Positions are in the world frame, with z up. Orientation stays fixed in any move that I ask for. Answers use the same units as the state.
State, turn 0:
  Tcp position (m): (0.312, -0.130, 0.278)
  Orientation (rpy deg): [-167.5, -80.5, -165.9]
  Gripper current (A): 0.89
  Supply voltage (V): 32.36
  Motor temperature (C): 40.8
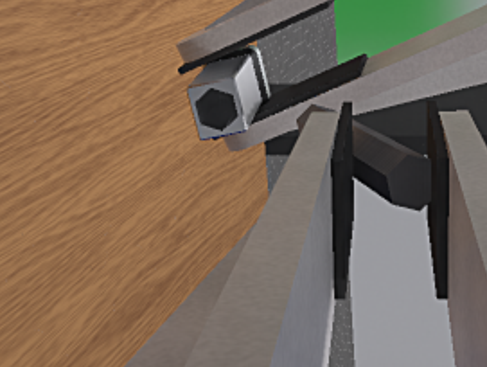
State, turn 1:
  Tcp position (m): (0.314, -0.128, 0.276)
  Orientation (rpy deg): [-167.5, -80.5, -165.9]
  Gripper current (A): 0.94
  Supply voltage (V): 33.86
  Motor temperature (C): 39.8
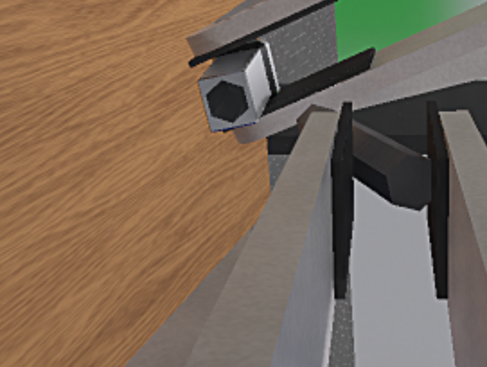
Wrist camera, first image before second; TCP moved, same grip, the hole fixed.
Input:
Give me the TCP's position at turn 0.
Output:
(0.312, -0.130, 0.278)

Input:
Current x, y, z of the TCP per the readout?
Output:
(0.314, -0.128, 0.276)

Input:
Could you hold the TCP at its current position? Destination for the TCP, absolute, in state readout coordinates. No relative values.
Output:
(0.314, -0.128, 0.276)
